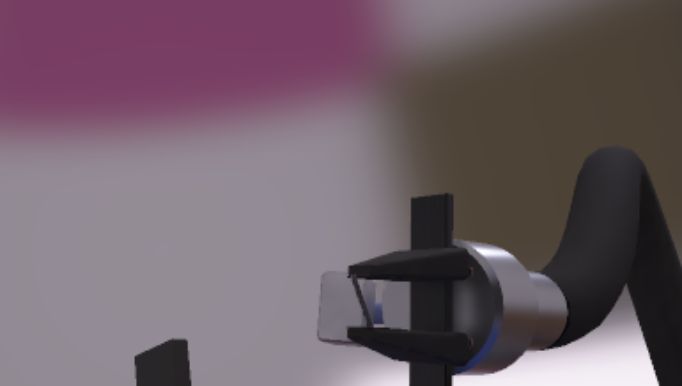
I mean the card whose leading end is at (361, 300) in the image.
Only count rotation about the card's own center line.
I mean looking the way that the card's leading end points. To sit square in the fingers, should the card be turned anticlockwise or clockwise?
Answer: Anticlockwise
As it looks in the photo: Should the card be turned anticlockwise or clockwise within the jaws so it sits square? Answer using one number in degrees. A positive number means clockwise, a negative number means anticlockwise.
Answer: 19.0
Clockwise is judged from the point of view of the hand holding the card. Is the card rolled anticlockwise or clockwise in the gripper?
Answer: Clockwise
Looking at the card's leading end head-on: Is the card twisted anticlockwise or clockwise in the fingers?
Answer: Anticlockwise
